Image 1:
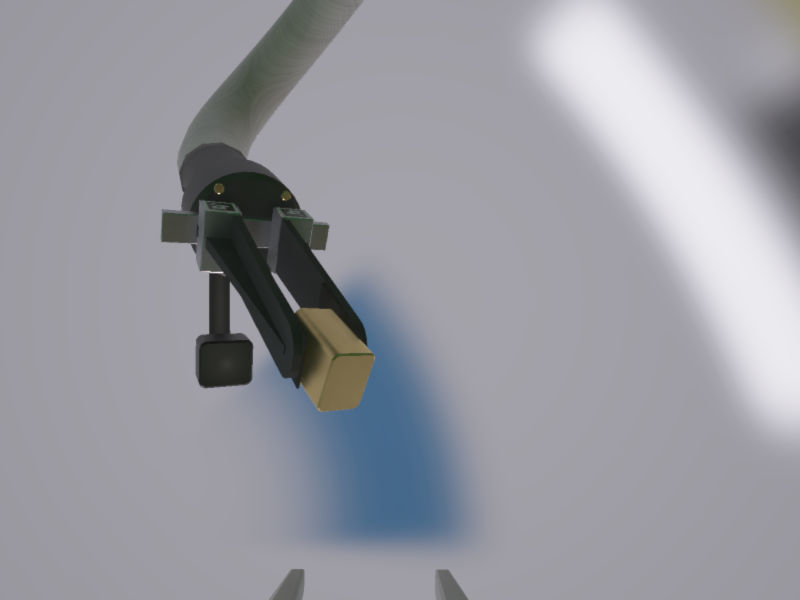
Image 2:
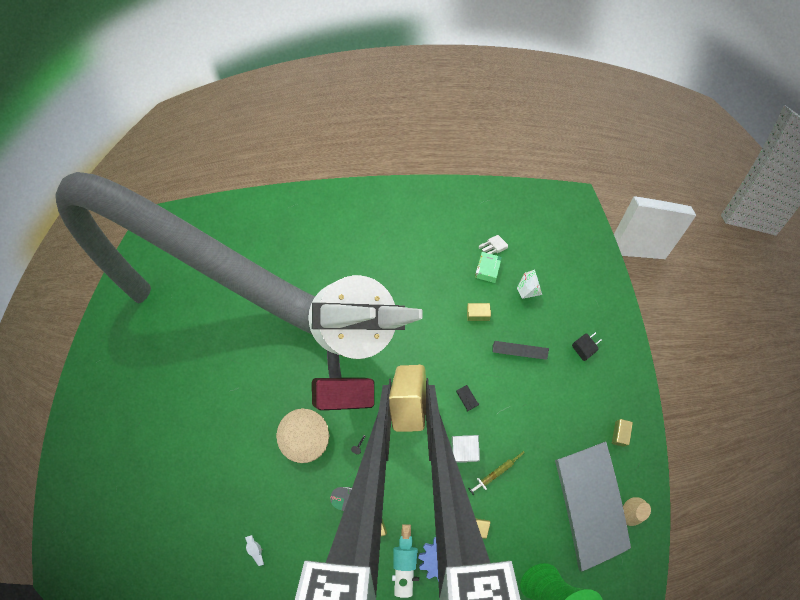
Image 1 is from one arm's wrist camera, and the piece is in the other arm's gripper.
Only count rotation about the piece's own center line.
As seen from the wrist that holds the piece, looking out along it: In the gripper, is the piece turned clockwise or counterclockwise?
Counterclockwise

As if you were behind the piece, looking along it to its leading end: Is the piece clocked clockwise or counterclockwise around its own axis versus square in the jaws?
Counterclockwise

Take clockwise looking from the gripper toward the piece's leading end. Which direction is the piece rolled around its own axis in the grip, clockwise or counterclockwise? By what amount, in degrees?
Counterclockwise, 6°

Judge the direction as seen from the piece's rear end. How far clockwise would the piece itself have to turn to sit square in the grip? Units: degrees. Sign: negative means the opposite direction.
6
